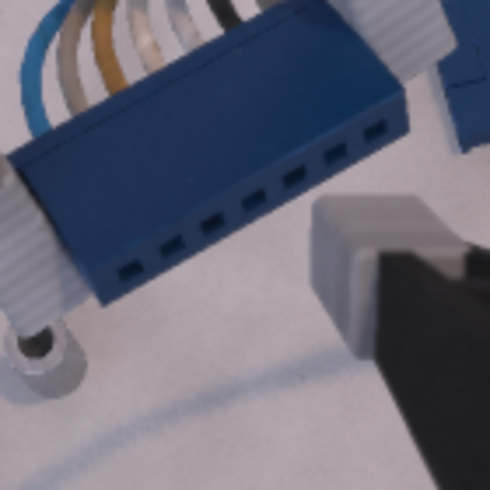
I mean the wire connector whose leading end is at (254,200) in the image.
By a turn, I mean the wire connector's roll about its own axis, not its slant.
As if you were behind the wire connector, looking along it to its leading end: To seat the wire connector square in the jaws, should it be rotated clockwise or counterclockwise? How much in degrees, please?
Clockwise, 6°
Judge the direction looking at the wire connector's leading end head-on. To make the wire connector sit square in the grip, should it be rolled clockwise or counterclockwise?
Counterclockwise
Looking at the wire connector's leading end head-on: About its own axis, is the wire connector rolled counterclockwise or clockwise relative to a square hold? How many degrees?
Clockwise, 6°
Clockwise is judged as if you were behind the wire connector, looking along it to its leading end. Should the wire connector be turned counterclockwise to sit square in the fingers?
No
